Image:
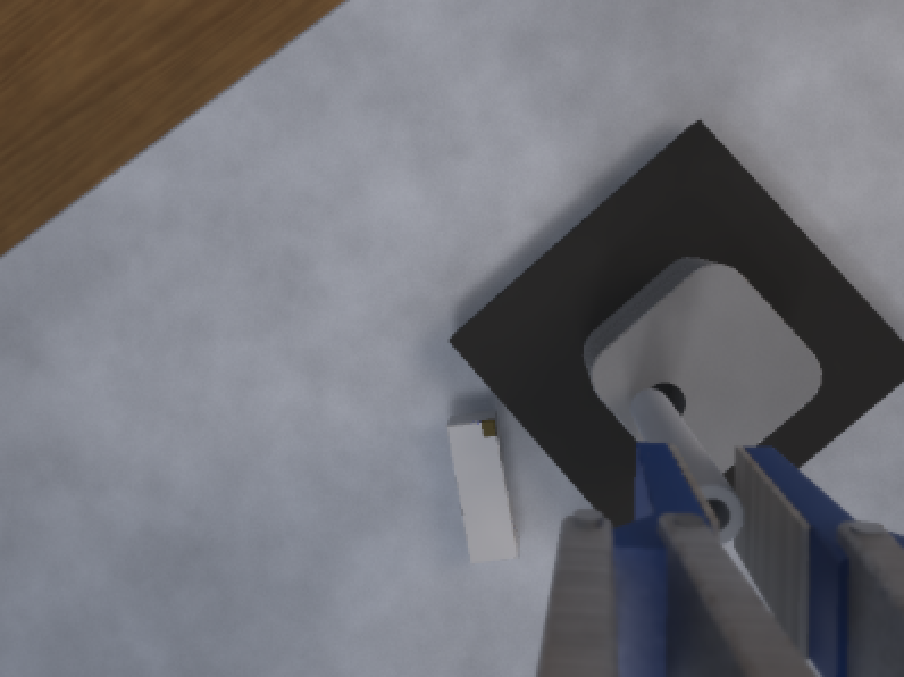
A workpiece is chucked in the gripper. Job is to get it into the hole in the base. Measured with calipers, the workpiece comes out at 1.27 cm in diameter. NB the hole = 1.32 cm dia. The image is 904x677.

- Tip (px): (650, 408)
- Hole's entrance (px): (665, 403)
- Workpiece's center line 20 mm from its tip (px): (660, 425)
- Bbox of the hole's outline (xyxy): [644, 382, 685, 423]
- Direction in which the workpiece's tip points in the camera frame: [0.09, 0.00, 1.00]
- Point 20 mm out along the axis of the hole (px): (675, 418)
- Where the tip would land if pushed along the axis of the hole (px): (648, 404)

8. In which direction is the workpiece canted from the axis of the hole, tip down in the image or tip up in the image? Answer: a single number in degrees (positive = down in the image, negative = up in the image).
0.0

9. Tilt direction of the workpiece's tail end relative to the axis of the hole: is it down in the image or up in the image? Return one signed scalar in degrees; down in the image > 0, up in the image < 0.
0.0
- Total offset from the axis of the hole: 5.5 mm
